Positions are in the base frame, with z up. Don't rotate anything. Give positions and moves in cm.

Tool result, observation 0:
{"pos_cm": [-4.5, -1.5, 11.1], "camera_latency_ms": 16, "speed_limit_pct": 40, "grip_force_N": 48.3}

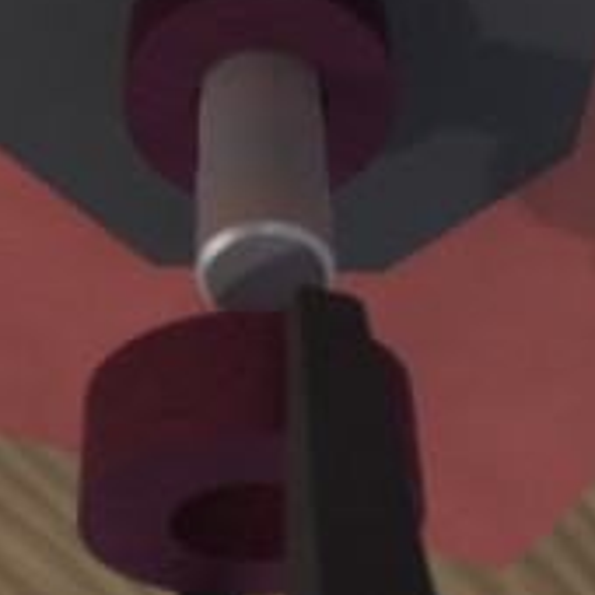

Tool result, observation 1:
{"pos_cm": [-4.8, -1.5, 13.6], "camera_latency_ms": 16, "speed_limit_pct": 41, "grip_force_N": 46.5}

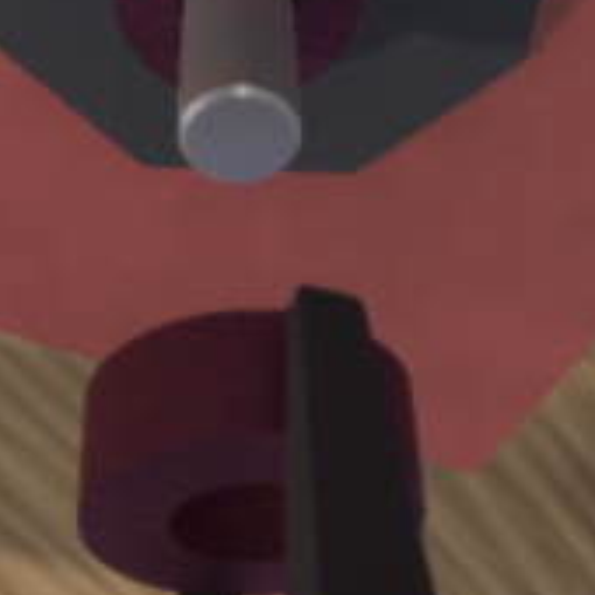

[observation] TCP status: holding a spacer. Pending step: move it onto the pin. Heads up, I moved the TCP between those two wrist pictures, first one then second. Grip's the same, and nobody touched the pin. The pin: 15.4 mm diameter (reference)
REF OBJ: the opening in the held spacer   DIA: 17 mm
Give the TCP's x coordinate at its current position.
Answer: -4.8
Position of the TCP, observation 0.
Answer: [-4.5, -1.5, 11.1]
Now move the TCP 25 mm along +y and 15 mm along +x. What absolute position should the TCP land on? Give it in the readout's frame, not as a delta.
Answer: [-3.3, 1.0, 13.6]
